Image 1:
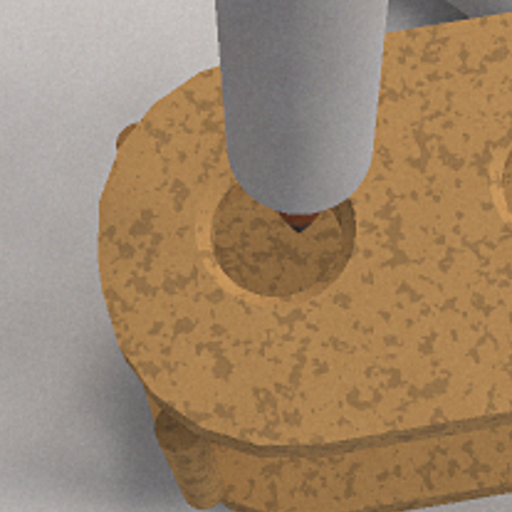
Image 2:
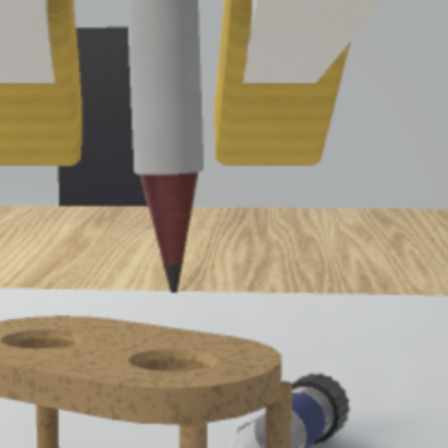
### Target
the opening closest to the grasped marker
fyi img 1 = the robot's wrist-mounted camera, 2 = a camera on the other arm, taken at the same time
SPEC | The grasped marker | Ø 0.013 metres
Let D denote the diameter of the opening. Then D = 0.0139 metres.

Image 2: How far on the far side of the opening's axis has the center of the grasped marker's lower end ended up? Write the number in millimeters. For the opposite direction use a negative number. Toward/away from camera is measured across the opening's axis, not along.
4
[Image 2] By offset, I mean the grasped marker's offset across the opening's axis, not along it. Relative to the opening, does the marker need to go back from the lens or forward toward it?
Forward toward the lens, 4 mm.
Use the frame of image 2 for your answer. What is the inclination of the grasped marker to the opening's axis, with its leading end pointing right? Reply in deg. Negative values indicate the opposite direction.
2
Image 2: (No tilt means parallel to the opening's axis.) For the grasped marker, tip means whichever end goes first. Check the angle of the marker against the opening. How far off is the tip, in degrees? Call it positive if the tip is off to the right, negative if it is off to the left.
+2°
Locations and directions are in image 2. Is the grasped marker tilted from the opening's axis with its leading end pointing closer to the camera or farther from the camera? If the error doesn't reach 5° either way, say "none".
none
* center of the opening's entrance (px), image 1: x=275, y=228
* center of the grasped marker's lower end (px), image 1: x=299, y=225
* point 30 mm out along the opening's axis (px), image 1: x=261, y=129
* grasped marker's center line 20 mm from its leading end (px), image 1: x=299, y=155
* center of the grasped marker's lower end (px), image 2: x=174, y=292
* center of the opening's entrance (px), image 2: x=172, y=360
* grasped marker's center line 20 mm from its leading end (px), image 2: x=169, y=186
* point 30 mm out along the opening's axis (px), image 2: x=172, y=199
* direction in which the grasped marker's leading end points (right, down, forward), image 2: [0.04, 0.98, 0.17]
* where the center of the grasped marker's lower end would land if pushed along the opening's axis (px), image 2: x=174, y=354
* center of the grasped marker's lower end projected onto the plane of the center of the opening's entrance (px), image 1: x=303, y=260
